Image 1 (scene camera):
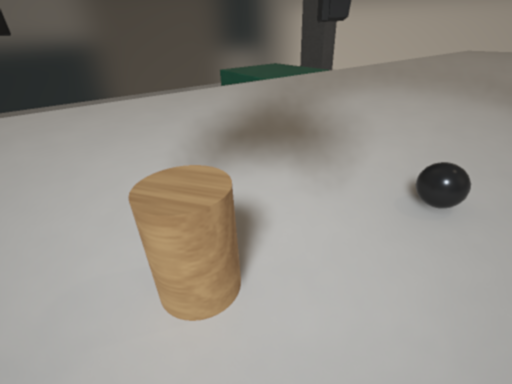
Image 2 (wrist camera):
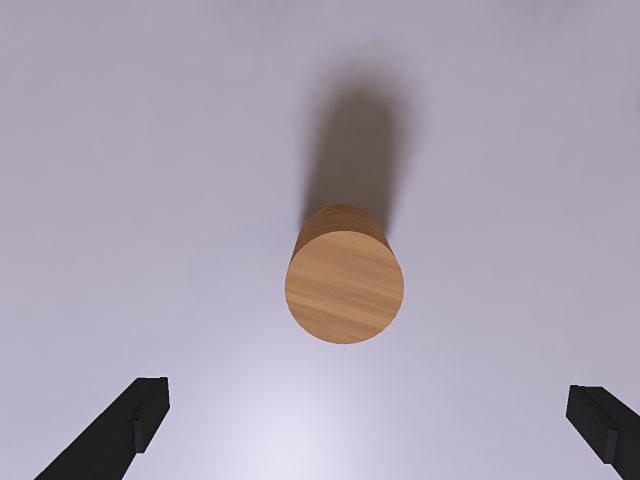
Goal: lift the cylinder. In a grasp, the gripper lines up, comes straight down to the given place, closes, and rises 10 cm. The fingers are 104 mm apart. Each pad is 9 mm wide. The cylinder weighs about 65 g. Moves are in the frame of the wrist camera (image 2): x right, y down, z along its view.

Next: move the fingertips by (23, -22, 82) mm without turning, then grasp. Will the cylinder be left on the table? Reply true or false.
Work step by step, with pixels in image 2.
Open fingertips: (281, 281) and (521, 285)
Their height above the table: 42 mm
Way in: clear.
The fingers overlap it by 23 mm from their tips.
Width at the pads: 45 mm
Once gripped, the pads press on it about 5° from head-on.
Weight: about 65 g
Center of mass: (342, 265), 5 mm horizontally from the middle of where it's gripped
The pads can hold that.
Answer: false
